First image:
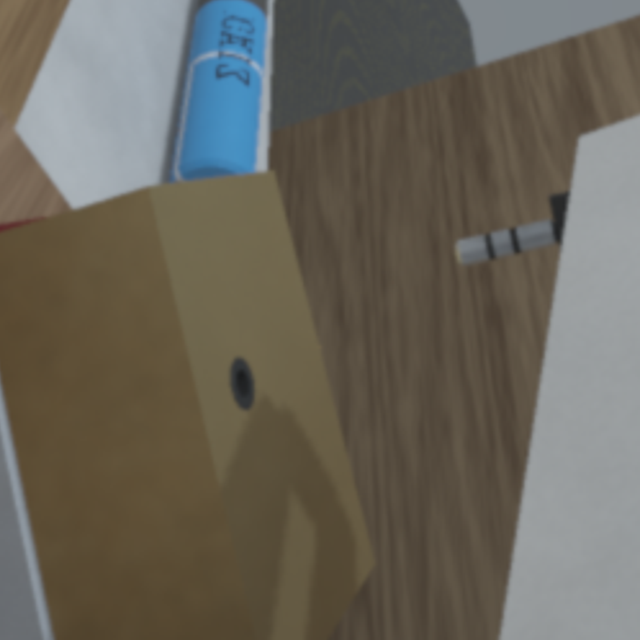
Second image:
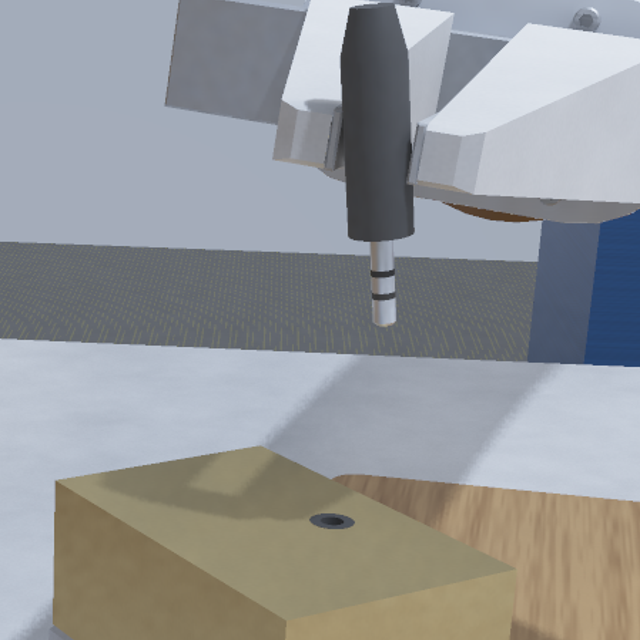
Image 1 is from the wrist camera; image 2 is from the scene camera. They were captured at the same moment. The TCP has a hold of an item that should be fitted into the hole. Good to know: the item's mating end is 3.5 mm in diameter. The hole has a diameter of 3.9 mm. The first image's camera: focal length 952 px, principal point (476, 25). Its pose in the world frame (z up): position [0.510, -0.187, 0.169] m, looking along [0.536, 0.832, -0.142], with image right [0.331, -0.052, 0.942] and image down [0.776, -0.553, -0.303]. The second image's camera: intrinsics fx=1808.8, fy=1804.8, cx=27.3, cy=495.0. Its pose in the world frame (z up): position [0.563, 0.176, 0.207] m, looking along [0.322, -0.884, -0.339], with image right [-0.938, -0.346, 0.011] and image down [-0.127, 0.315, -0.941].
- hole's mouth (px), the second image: (332, 521)
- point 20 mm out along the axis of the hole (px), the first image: (373, 347)
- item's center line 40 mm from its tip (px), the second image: (374, 58)
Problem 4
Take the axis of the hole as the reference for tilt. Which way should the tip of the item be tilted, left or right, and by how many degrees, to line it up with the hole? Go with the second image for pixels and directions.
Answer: Left, 7 degrees
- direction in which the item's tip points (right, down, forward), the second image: [0.11, 0.94, 0.34]
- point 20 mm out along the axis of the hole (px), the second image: (340, 404)
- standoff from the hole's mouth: 35.2 mm
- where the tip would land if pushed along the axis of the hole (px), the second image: (367, 538)
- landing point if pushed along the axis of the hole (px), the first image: (226, 321)
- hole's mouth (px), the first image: (242, 383)
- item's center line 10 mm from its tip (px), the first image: (528, 237)
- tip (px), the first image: (457, 254)
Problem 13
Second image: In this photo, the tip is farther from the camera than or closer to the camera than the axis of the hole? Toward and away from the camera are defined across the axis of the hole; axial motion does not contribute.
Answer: closer
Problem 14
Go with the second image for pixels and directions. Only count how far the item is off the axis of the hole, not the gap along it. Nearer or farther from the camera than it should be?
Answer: nearer
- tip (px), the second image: (384, 324)
